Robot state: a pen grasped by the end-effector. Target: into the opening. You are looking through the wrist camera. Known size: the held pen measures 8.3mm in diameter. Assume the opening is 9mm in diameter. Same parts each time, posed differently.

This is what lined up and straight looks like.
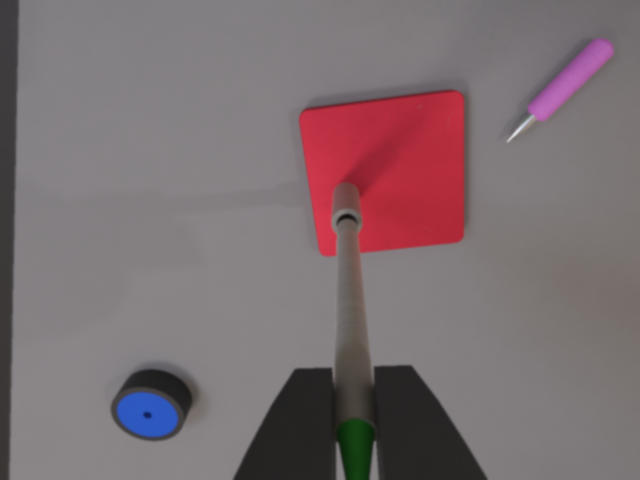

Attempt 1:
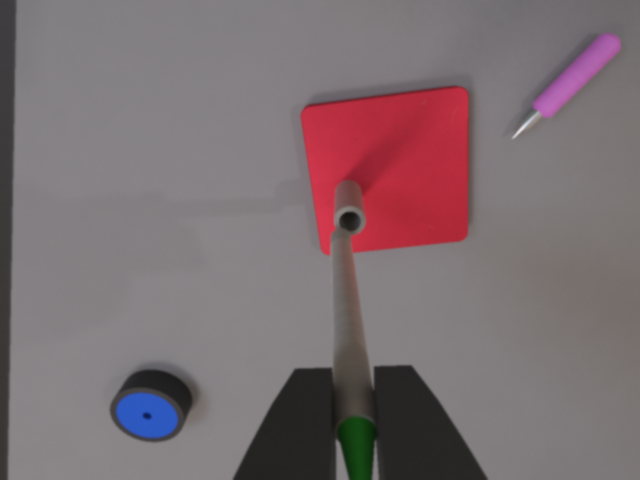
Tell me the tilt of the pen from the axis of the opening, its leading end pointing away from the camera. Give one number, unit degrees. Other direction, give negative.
+3
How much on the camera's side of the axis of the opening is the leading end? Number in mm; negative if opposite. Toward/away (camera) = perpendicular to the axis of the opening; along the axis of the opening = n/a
-5.8
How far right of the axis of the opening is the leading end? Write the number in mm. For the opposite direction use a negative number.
-4.1

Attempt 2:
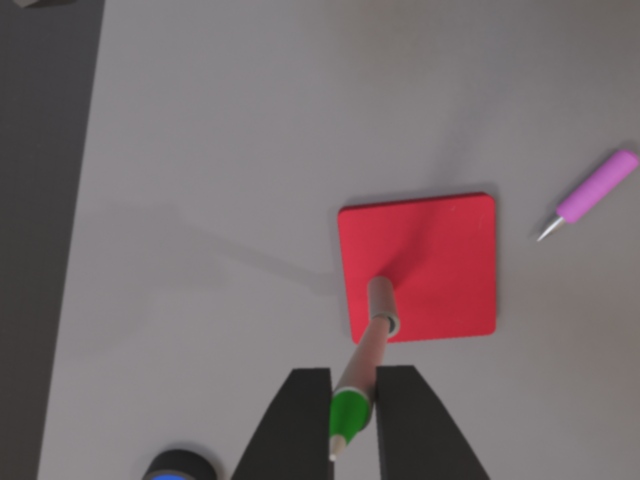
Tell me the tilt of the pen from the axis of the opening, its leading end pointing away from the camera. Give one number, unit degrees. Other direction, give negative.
+21
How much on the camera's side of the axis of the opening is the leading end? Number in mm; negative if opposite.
+3.3
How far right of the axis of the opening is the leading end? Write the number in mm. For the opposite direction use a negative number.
-1.9

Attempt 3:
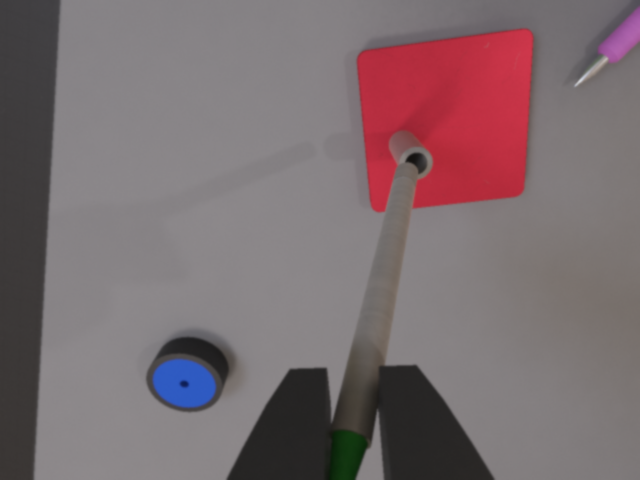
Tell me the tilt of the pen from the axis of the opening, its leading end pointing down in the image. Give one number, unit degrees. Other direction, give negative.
-17
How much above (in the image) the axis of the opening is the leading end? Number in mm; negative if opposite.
-0.1
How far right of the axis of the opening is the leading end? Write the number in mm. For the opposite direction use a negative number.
-5.2

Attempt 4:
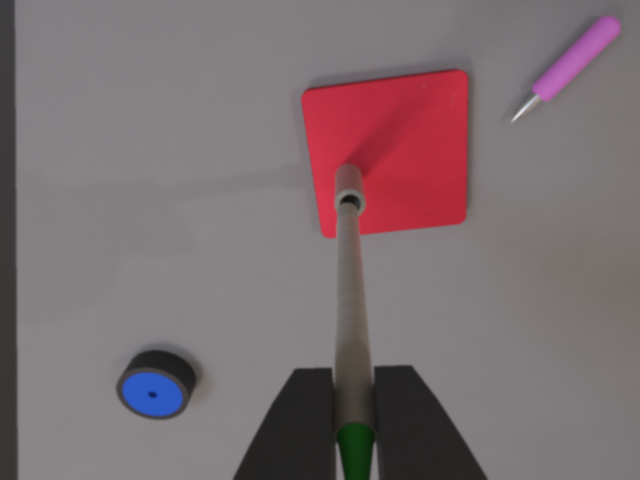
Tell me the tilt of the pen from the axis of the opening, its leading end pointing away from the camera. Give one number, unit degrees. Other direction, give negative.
-3
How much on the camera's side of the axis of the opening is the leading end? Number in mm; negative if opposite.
+0.3
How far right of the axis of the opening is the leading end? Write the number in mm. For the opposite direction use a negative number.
-1.3

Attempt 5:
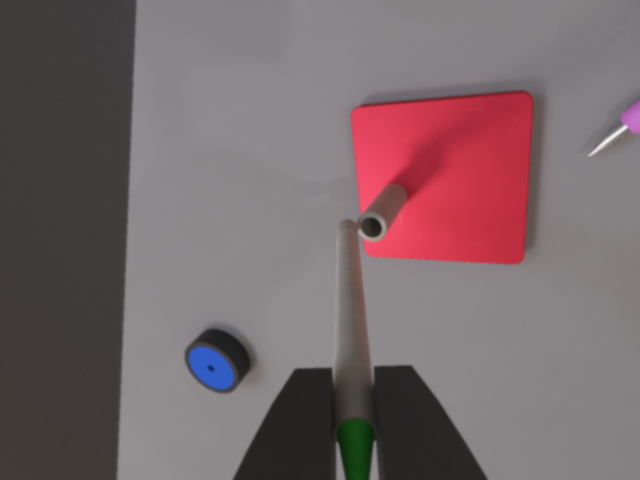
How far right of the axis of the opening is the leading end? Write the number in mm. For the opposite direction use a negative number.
-9.4

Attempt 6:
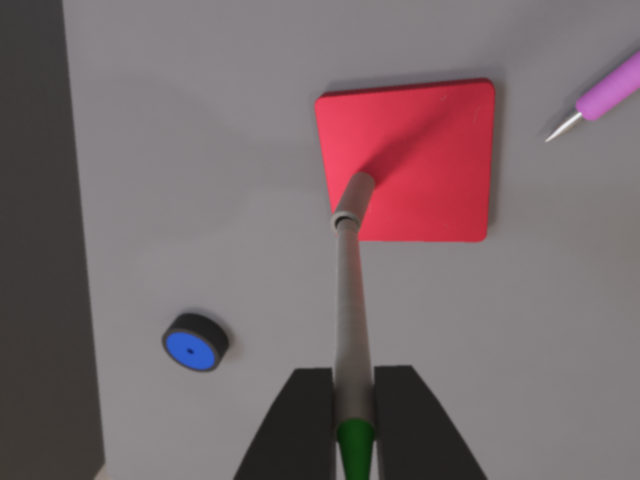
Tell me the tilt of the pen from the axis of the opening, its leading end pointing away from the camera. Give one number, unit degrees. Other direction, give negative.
+14
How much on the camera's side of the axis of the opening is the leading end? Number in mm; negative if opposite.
+0.9
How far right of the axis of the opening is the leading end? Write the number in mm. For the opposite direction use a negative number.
+1.2

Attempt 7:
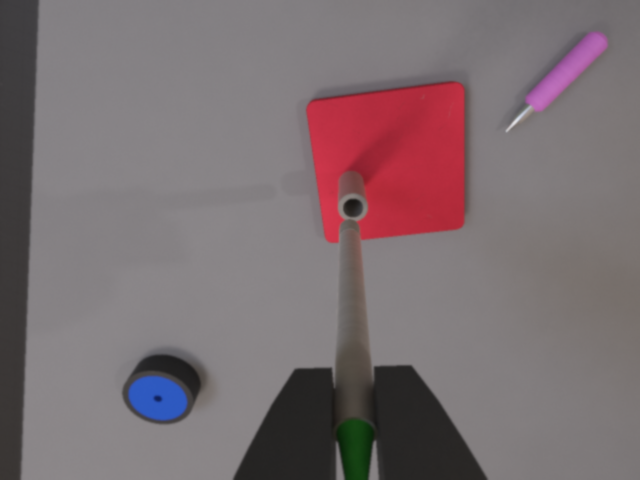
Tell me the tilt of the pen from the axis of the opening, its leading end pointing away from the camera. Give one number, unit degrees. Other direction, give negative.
0
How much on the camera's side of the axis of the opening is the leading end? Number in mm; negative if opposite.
-3.0
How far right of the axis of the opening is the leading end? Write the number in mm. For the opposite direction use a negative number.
-2.1
